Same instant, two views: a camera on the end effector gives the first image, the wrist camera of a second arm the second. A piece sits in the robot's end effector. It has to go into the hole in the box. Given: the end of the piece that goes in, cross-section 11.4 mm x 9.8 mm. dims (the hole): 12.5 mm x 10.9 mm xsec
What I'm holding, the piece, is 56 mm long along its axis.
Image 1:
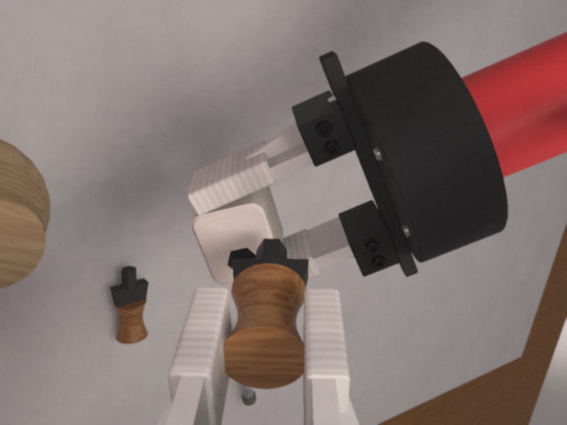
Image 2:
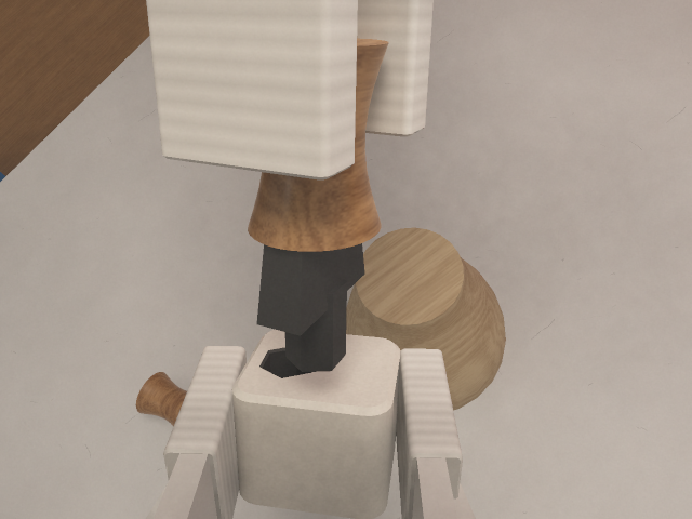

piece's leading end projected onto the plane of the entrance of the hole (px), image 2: [316, 407]
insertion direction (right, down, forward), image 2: [-0.02, 0.92, 0.39]
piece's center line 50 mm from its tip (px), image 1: [265, 342]
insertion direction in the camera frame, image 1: [0.03, -0.46, 0.89]
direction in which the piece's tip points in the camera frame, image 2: [-0.02, 0.92, 0.40]
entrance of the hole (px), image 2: [289, 361]
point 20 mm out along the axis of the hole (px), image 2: [287, 279]
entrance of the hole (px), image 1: [243, 261]
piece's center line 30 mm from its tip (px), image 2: [315, 206]
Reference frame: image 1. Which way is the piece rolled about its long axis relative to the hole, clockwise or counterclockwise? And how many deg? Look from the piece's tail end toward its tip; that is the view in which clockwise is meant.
clockwise, 15°
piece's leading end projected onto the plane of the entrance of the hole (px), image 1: [273, 233]
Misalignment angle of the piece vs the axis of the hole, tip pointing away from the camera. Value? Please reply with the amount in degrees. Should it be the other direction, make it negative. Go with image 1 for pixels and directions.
0
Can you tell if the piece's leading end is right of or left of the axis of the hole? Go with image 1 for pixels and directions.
right
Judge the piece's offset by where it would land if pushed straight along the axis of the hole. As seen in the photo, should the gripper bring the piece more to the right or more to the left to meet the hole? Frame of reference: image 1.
It should bring it more to the left.
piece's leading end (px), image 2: [315, 357]
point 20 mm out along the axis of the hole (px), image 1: [237, 291]
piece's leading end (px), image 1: [271, 249]
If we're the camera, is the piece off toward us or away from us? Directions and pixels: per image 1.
toward us
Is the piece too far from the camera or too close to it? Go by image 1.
Too close to the camera, by 14.7 mm.
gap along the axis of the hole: 11.5 mm
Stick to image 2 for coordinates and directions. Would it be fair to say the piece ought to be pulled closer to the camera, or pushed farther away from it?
pushed
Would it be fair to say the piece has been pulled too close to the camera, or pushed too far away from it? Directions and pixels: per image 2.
pulled
